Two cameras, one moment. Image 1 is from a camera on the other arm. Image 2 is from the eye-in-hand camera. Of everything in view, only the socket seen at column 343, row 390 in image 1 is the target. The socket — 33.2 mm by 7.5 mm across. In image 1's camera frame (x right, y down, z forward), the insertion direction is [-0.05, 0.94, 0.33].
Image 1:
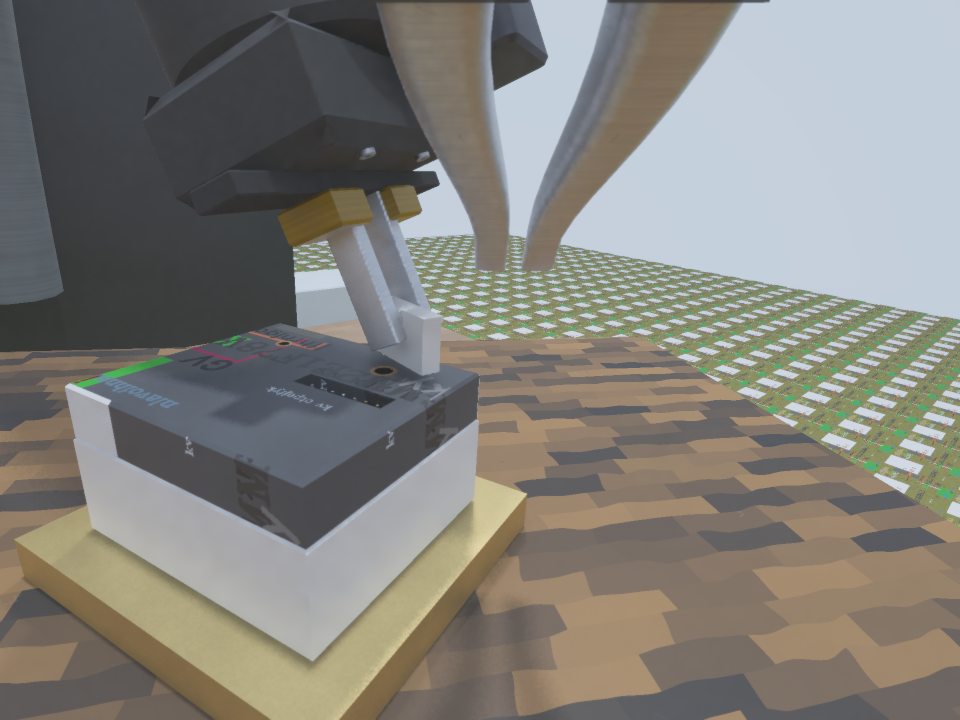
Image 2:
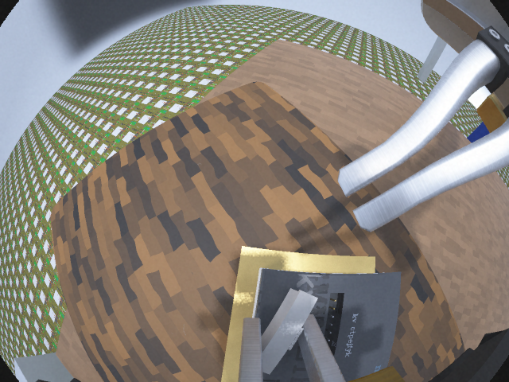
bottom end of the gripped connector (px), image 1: (402, 359)
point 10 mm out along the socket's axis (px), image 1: (342, 358)
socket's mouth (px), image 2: (333, 325)
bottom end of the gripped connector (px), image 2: (278, 322)
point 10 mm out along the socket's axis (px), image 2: (341, 330)
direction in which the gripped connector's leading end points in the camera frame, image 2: [0.00, 0.41, 0.91]
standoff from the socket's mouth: 2 mm
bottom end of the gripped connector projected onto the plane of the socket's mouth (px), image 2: (278, 321)
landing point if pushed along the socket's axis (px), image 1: (402, 365)
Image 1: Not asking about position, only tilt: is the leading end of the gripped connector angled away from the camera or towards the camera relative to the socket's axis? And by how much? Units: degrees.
0 deg
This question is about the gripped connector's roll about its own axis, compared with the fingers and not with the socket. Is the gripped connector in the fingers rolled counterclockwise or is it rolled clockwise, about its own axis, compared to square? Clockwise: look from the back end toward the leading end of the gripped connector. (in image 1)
clockwise
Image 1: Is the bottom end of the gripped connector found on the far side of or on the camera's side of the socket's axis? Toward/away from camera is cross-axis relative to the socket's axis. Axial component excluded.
far side
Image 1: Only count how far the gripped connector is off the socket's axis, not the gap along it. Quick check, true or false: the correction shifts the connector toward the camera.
True
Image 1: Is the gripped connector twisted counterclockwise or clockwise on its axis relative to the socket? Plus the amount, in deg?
clockwise, 22 deg
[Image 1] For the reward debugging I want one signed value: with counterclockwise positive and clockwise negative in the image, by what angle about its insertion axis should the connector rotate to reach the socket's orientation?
22°
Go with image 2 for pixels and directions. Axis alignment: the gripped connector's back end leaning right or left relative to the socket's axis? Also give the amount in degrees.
0 deg
